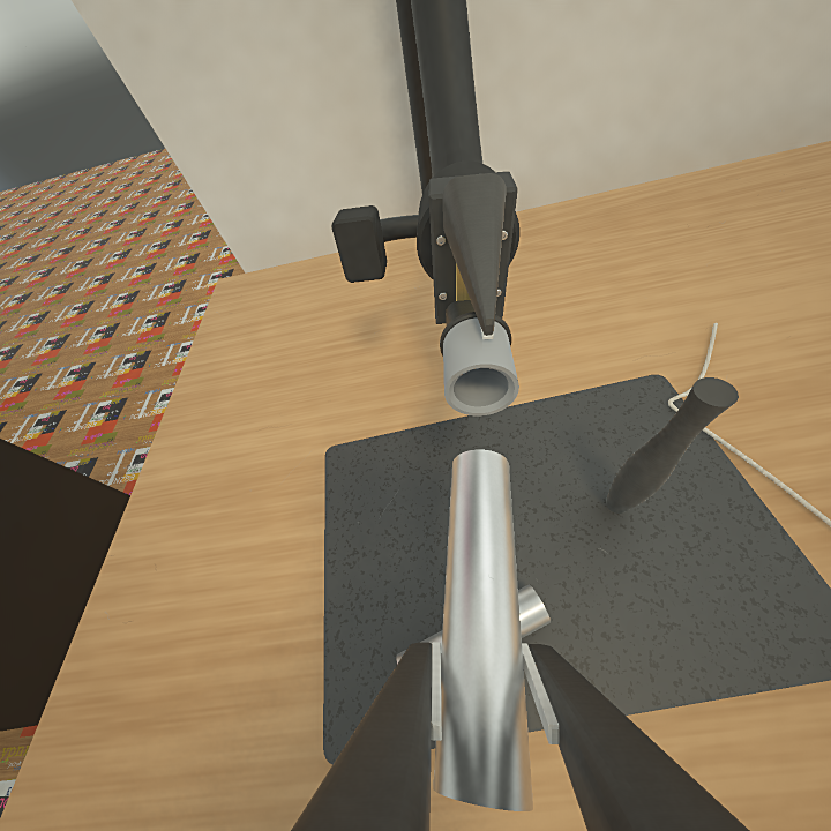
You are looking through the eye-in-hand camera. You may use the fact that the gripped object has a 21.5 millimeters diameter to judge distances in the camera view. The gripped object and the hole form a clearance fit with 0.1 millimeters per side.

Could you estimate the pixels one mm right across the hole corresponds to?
2.6
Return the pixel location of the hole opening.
(481,392)
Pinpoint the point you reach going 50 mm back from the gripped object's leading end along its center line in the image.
(481,611)
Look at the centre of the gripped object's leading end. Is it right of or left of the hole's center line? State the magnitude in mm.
left, 3.5 mm
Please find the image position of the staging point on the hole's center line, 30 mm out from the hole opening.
(489,455)
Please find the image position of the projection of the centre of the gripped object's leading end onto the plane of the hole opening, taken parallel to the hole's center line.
(475,417)
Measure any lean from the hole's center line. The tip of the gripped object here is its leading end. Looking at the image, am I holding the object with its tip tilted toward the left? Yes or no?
No
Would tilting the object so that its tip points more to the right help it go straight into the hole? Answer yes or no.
no
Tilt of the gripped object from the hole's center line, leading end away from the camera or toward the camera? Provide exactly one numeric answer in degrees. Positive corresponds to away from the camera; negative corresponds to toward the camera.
+2
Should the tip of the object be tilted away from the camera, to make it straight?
No
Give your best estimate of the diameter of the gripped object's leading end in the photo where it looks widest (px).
57 px
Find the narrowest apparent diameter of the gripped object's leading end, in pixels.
31 px
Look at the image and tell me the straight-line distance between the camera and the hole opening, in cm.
13.8 cm
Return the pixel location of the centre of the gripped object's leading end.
(480,466)
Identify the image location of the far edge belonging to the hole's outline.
(482,410)
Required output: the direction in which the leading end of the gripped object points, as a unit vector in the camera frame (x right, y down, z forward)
[0.12, -0.75, 0.66]
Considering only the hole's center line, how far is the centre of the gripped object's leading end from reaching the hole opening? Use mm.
24.3 mm
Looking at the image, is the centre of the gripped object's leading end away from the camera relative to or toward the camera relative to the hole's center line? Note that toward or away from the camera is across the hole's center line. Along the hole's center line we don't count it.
away
